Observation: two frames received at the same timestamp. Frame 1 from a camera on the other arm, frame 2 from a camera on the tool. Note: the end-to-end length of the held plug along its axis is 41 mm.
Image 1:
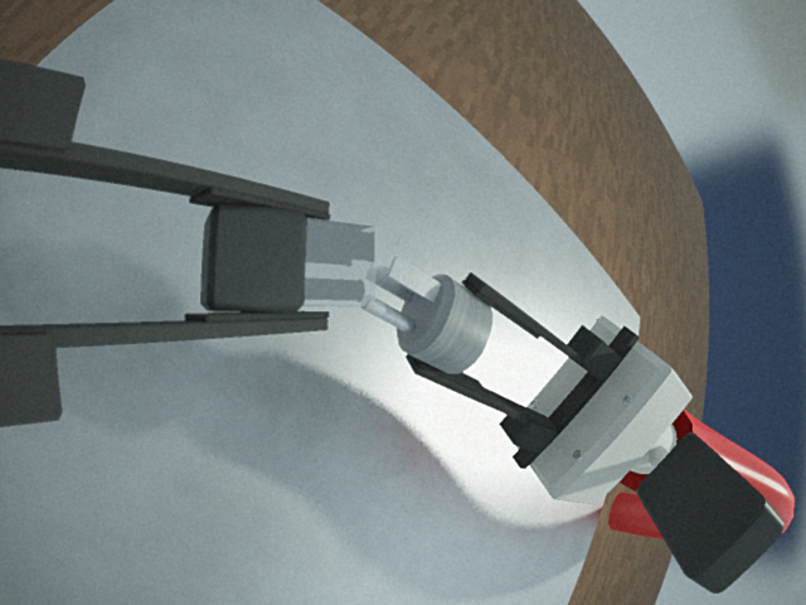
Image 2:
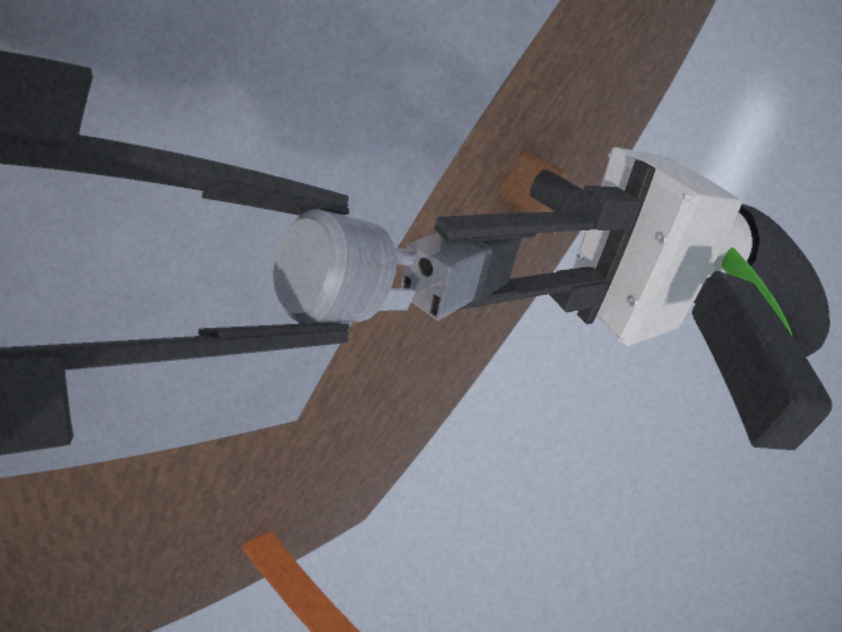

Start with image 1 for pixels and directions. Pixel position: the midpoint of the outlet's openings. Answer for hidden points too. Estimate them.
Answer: (359, 268)
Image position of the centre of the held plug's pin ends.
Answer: (372, 282)
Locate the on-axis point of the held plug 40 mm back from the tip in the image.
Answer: (466, 337)
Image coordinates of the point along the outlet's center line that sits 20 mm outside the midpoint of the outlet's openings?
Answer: (419, 273)
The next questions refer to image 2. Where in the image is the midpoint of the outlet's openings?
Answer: (422, 282)
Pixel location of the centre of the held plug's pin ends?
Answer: (402, 275)
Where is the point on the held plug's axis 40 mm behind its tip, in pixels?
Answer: (302, 266)
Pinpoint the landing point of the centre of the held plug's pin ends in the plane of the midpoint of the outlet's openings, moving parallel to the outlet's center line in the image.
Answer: (415, 269)
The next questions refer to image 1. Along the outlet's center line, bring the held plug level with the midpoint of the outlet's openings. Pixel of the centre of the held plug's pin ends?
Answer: (353, 281)
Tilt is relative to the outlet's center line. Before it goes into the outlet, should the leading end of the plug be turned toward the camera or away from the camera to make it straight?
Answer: toward
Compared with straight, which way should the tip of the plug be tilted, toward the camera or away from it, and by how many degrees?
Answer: Toward the camera, 3°
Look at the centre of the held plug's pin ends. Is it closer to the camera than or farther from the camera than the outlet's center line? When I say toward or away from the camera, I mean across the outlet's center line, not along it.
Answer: farther
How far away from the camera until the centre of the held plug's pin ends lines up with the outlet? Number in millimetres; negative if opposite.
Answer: -3
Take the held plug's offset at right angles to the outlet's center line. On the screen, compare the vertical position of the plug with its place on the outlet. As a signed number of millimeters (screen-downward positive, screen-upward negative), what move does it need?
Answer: -4 mm
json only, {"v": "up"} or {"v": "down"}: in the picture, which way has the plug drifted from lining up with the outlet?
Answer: {"v": "down"}
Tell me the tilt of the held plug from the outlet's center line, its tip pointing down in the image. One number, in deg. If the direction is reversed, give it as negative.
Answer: -25
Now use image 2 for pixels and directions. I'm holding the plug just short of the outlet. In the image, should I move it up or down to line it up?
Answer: down
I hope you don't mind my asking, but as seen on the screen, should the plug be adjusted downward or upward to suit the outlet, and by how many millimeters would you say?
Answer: Downward, 5 mm
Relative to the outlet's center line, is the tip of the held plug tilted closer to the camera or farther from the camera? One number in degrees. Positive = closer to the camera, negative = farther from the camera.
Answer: -19
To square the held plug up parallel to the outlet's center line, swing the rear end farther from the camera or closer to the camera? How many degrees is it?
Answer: farther, 19°
